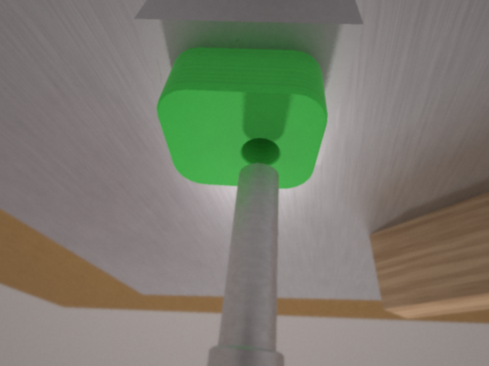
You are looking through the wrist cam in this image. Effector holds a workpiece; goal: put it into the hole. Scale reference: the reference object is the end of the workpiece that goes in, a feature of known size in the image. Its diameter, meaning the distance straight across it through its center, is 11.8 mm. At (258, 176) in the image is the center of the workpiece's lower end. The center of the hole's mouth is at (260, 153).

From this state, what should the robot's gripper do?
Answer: It's lined up and straight, so slide it straight in.
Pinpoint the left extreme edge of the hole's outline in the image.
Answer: (241, 151)
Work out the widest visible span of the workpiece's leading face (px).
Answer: 40 px
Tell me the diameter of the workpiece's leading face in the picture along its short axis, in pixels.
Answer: 25 px
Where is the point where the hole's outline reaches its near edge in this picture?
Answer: (261, 139)
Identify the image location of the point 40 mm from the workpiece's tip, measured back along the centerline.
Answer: (248, 322)
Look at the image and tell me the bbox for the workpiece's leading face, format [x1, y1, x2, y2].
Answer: [238, 163, 278, 188]
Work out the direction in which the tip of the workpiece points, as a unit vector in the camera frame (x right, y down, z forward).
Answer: [0.08, -0.81, 0.58]
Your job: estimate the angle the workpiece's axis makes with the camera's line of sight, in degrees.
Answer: 50.9 degrees
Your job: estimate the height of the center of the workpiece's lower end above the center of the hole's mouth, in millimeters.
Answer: 9.6 mm
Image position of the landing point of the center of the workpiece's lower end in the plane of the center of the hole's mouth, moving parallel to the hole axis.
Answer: (260, 153)
